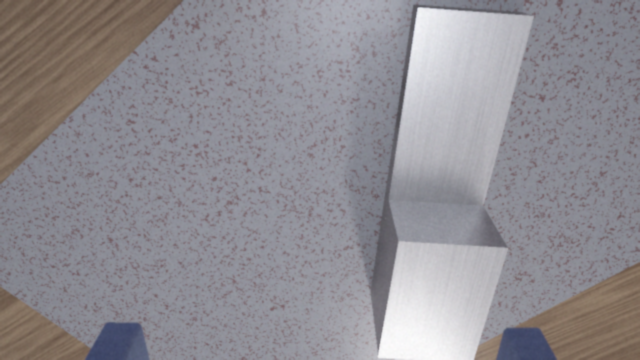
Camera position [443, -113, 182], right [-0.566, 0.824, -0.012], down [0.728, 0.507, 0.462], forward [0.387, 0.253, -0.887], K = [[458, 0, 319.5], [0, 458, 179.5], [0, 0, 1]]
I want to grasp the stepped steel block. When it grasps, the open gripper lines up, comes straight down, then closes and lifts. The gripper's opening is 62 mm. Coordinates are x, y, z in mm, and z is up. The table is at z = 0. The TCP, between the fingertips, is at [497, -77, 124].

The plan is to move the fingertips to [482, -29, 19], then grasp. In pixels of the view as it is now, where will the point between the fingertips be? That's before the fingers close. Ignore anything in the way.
[444, 168]

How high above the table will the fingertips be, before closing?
19 mm

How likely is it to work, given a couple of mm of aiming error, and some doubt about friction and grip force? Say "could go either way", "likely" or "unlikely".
unlikely
